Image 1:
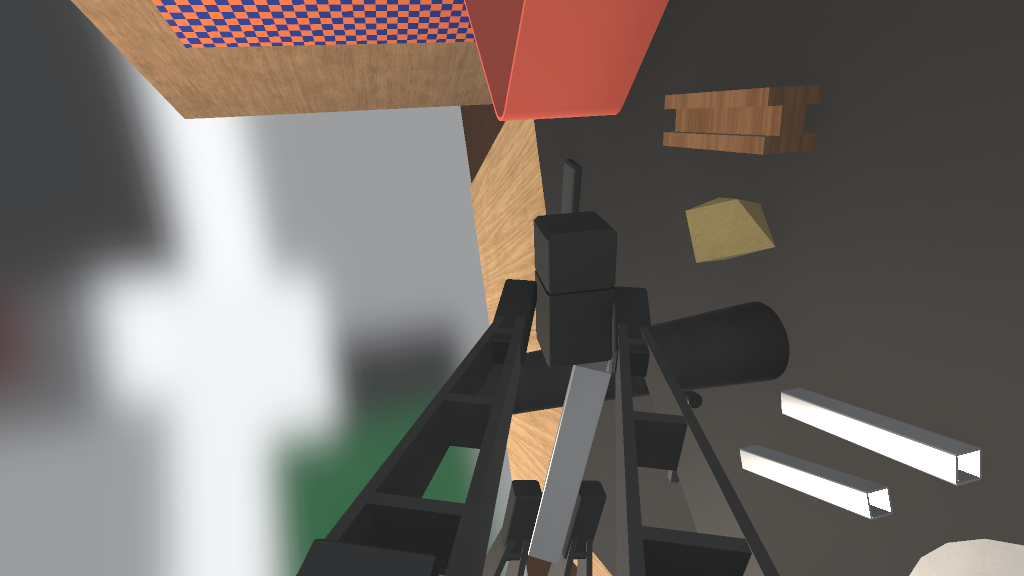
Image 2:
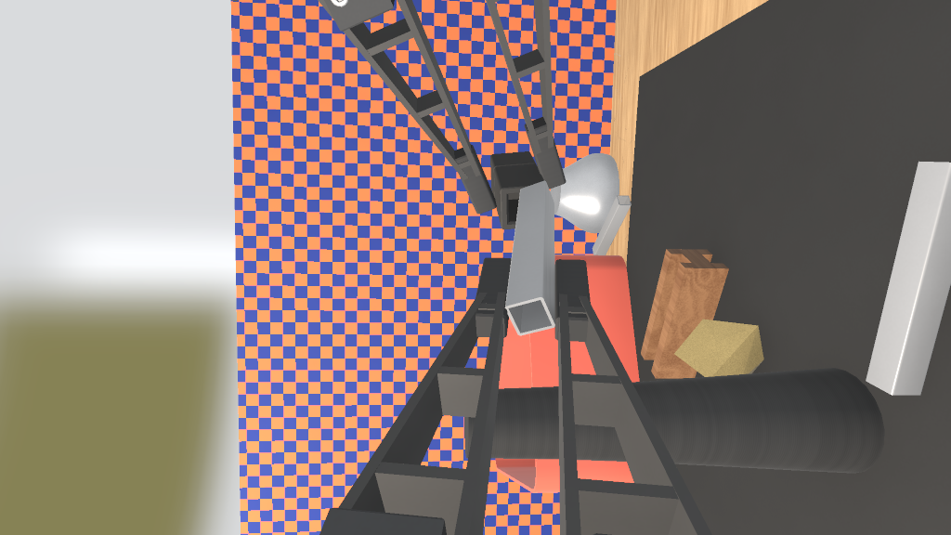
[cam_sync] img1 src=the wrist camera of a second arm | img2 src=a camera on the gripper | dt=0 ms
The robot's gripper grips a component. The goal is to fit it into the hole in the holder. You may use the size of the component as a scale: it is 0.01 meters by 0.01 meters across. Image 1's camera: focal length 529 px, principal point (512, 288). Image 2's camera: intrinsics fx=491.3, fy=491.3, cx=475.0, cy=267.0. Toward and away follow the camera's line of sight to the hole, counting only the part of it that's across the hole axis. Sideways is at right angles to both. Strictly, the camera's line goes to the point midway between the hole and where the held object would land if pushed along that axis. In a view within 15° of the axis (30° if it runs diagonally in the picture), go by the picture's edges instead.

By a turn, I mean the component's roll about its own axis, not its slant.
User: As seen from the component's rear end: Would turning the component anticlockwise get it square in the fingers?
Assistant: no
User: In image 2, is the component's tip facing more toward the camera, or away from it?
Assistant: away
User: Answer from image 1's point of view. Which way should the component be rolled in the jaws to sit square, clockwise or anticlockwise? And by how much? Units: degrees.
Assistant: anticlockwise, 21°
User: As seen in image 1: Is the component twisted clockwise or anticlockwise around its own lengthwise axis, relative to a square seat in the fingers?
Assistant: clockwise
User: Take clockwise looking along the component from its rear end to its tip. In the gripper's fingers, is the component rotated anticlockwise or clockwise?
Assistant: anticlockwise
